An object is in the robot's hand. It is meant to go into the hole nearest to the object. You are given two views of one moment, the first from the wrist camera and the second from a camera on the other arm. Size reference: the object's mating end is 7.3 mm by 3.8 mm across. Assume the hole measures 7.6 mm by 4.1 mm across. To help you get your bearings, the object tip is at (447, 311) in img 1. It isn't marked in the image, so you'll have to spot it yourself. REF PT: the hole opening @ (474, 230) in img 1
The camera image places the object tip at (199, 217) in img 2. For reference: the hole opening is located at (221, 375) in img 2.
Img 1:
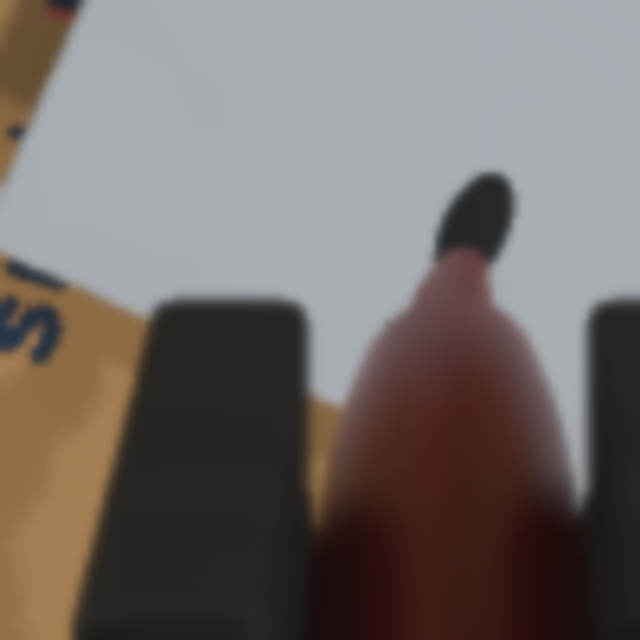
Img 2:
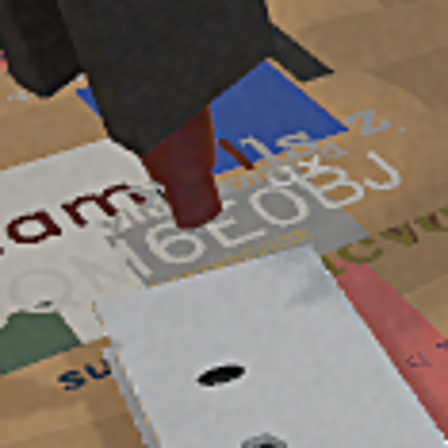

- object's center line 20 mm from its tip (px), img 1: (447, 479)
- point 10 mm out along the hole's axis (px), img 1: (466, 254)
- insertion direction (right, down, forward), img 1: [0.05, -0.10, 0.99]
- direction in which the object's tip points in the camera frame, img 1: [0.00, -0.31, 0.95]
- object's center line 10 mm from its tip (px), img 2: (182, 165)
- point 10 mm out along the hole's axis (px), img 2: (214, 325)
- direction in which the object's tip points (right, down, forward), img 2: [0.06, 0.57, 0.82]
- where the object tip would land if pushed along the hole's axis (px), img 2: (221, 375)
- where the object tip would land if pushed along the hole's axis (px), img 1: (474, 230)
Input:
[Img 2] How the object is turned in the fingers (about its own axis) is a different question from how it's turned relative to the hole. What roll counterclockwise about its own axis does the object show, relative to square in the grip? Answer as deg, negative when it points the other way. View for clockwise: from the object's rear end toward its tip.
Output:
-19
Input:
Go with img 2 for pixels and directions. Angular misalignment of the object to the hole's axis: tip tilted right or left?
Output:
right
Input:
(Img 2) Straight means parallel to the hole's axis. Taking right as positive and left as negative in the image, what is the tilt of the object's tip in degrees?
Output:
8°
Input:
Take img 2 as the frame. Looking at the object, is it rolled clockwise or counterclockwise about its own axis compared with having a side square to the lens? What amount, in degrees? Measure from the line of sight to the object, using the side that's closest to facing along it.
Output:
Unclear from this view: probably between 7° counterclockwise and 37° counterclockwise. I'd look again from closer, or from another side.
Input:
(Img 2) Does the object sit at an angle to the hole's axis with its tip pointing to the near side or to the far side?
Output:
far side
